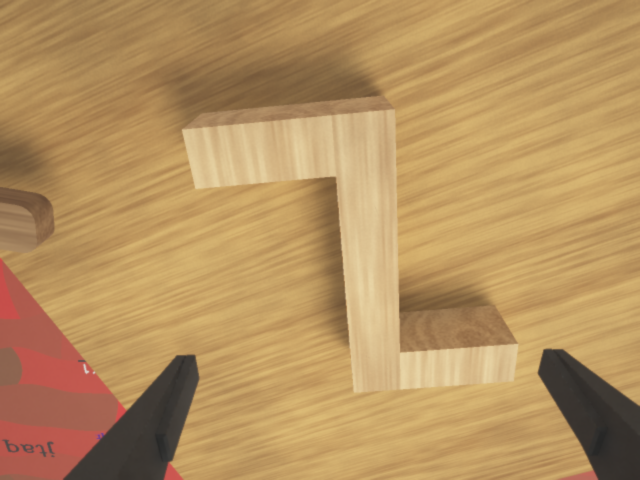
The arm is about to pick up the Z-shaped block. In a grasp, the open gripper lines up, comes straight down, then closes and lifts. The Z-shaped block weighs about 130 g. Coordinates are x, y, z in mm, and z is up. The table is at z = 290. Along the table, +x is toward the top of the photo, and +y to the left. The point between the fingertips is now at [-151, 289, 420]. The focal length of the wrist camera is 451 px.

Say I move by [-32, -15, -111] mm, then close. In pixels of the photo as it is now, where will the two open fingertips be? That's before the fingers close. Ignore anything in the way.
[292, 257] and [455, 255]

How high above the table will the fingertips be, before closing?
19 mm

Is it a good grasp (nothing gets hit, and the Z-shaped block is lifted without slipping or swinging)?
Yes.
